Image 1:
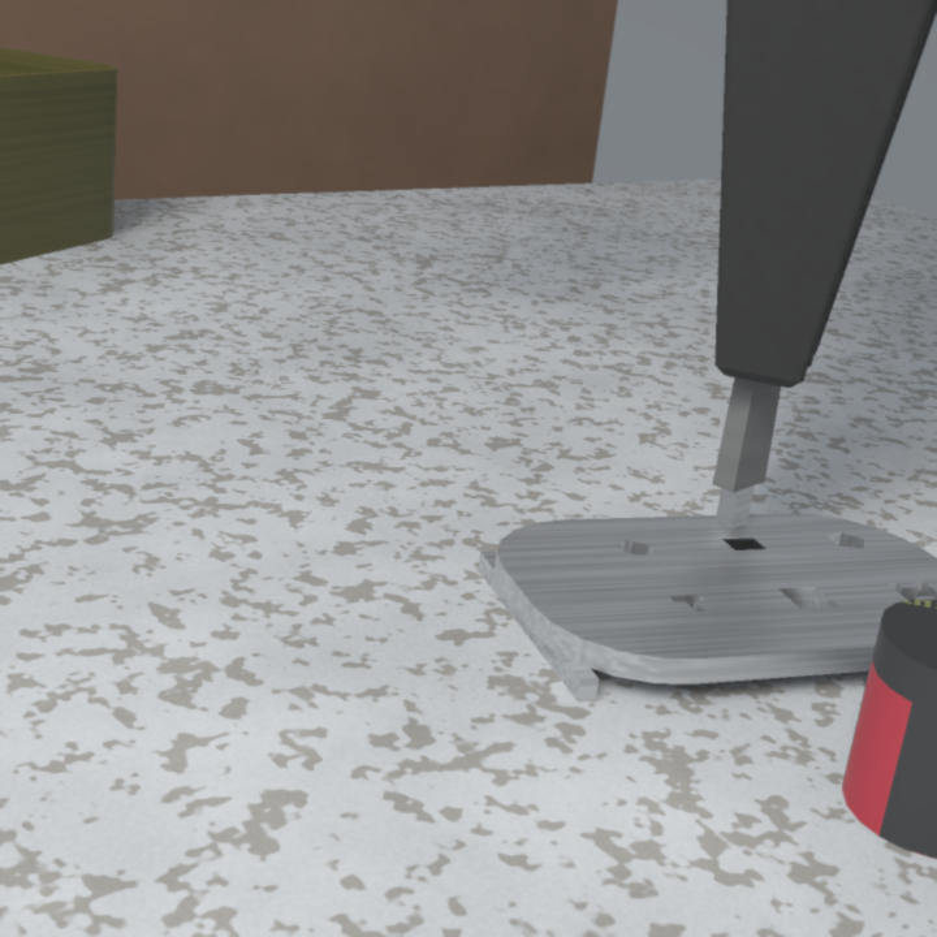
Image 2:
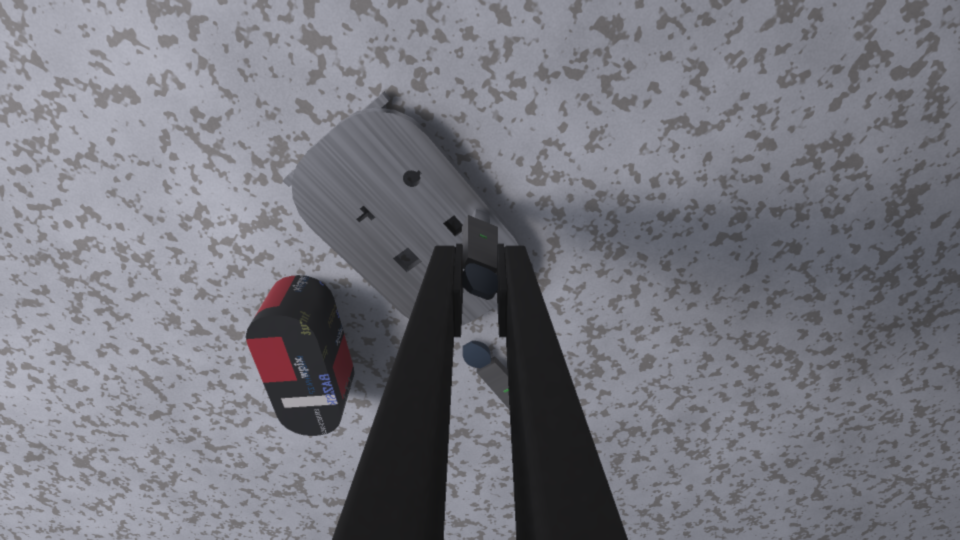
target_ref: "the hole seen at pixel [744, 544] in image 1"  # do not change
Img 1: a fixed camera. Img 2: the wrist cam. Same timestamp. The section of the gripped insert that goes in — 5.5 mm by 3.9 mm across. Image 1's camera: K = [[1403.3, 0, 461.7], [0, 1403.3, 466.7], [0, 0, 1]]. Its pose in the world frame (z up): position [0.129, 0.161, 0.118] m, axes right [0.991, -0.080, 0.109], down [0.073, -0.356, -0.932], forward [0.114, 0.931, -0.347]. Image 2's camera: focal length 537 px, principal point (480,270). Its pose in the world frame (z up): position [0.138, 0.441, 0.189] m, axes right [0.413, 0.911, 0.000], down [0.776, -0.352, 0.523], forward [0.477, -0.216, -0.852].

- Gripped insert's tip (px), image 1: (731,522)
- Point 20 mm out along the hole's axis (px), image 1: (763,444)
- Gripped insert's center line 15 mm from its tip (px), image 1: (744,450)
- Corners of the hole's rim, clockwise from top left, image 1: (723,539), (752,538), (764,548), (735,549)
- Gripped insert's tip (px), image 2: (480,215)
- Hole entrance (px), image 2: (454,226)
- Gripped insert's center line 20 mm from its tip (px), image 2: (480,243)
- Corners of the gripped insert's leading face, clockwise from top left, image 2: (475,208), (489,214), (485,223), (470,217)
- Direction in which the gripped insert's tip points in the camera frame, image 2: [0.00, -0.52, 0.85]
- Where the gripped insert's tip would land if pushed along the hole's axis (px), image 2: (480,215)
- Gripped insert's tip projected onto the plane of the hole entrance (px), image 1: (731,523)
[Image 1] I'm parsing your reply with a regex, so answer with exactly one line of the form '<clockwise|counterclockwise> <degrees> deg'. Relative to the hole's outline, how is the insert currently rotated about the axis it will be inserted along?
counterclockwise 27 deg
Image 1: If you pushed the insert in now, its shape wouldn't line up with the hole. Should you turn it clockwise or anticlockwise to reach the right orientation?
Turn it clockwise.
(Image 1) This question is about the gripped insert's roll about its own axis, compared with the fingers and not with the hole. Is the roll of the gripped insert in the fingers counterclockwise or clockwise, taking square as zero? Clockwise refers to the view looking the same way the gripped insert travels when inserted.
Clockwise
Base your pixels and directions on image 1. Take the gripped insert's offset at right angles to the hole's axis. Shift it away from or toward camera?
Toward
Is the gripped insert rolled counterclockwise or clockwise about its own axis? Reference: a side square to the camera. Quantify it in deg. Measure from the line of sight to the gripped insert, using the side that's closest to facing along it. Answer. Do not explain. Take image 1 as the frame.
30 degrees clockwise
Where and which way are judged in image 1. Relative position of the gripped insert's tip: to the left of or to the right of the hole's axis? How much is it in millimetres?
3.2 mm left
